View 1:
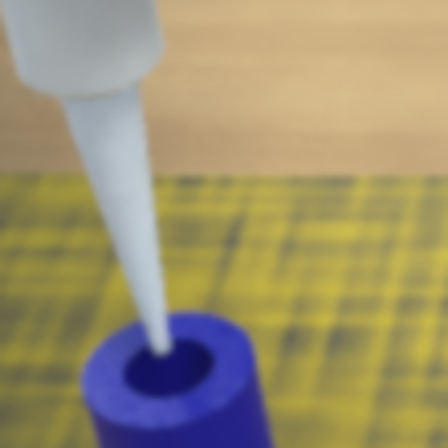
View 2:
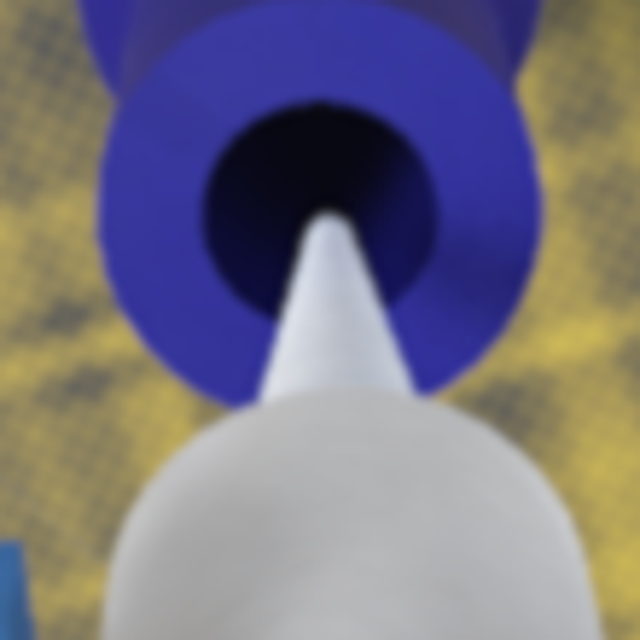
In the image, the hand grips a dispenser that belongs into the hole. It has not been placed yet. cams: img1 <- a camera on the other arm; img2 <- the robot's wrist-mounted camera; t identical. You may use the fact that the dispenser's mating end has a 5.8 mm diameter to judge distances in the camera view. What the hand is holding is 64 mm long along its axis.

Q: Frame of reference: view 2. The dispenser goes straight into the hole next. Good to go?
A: Yes. It's lined up and straight, so slide it straight in.
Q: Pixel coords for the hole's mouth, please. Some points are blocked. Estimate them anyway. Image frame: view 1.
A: (168, 367)
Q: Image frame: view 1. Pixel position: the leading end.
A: (161, 347)
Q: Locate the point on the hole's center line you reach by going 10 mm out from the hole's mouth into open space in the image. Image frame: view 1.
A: (145, 268)
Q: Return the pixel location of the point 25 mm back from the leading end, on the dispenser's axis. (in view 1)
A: (97, 81)
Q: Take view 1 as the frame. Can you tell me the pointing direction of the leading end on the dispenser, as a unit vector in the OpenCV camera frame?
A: [0.03, 0.78, 0.62]
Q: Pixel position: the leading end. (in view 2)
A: (329, 237)
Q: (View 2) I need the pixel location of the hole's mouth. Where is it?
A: (319, 216)
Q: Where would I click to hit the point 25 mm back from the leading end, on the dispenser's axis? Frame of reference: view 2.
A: (345, 572)
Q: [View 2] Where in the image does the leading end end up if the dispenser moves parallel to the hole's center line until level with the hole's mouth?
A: (328, 217)
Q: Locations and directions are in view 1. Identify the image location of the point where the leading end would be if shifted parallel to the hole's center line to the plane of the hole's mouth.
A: (166, 366)
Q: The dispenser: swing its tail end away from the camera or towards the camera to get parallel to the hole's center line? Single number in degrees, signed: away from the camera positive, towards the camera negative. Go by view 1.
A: 0
